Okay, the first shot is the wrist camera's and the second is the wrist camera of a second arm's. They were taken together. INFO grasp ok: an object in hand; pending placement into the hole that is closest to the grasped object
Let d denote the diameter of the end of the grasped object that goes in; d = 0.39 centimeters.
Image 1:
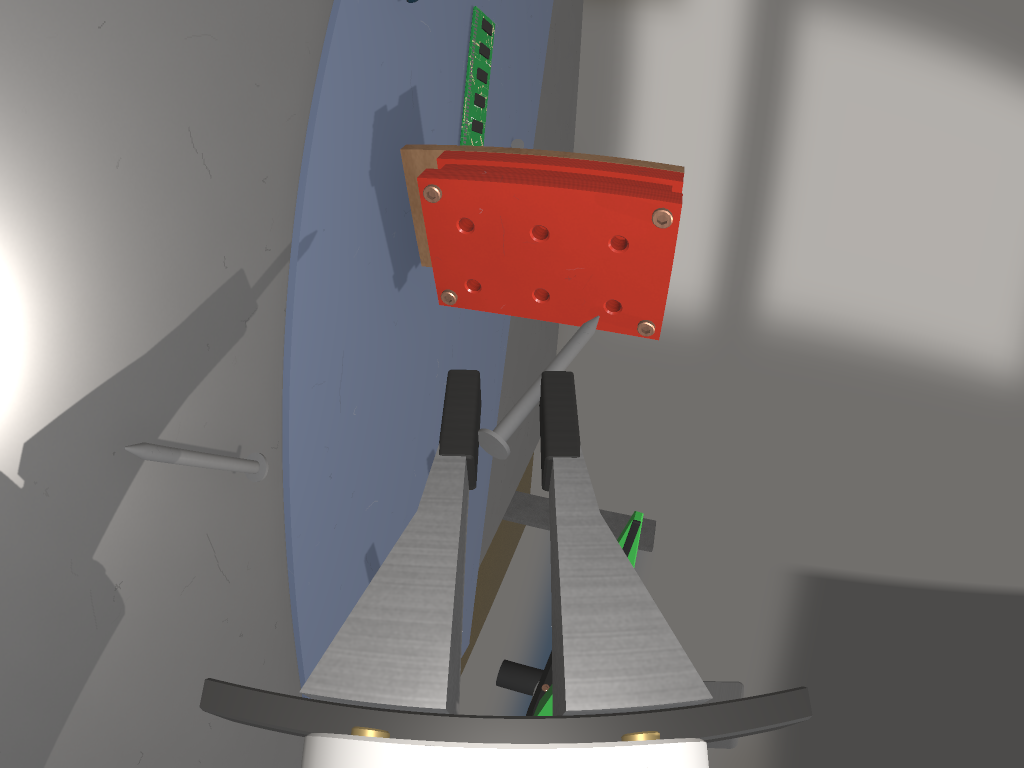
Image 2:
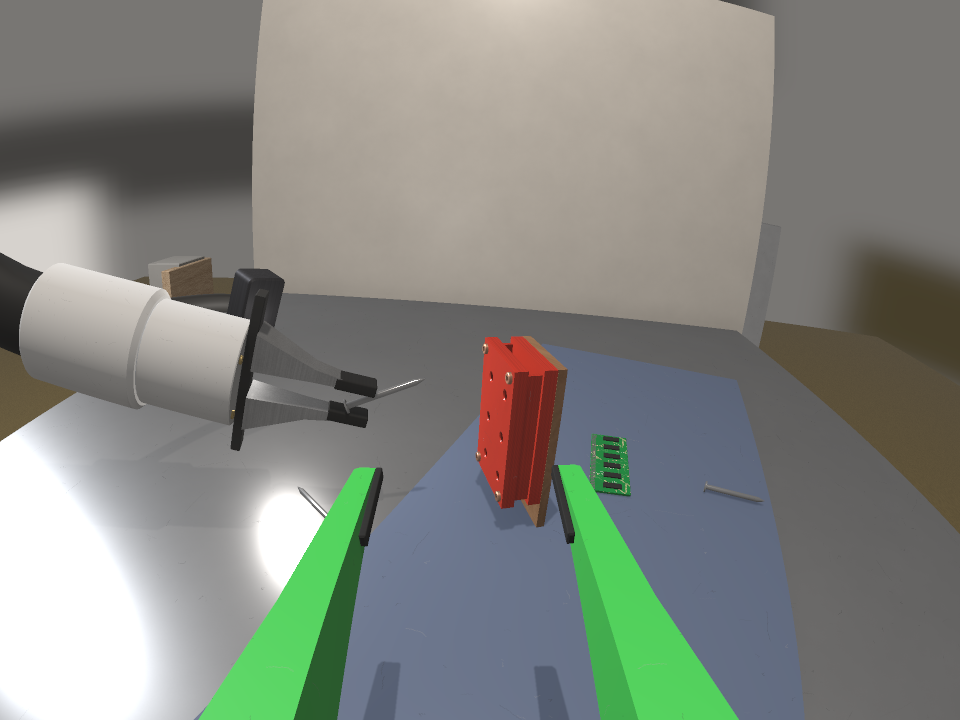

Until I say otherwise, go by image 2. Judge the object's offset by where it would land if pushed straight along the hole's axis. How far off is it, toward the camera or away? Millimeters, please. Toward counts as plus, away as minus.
-1.3 mm
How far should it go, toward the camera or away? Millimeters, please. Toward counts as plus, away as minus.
+1.3 mm
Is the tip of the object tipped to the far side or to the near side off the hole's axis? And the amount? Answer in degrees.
6 degrees to the near side
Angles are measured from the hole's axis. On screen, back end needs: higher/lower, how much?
Higher, 16°
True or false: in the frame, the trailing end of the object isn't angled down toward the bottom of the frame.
False
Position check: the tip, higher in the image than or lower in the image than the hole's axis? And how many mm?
0.5 mm higher
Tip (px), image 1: [598, 316]
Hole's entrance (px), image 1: [618, 244]
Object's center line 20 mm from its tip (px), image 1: [560, 362]
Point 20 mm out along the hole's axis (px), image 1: [609, 279]
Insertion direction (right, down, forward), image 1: [0.29, -0.72, 0.63]
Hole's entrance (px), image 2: [491, 376]
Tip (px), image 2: [425, 378]
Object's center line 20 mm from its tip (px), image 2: [392, 390]
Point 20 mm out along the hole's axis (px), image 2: [458, 378]
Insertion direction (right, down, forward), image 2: [0.96, -0.04, 0.26]
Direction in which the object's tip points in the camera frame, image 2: [0.93, -0.32, 0.16]
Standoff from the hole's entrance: 39.5 mm
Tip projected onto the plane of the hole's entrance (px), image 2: [490, 375]
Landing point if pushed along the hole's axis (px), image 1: [618, 240]
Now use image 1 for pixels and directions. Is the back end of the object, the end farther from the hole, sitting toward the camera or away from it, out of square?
Away from it
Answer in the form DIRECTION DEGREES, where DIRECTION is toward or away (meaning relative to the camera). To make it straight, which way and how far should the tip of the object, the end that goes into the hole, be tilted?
away 4
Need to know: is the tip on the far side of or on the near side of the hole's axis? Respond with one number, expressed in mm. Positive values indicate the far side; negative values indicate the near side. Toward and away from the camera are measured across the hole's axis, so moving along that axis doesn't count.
-1.3
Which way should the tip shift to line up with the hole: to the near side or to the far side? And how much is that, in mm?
1.3 mm to the far side
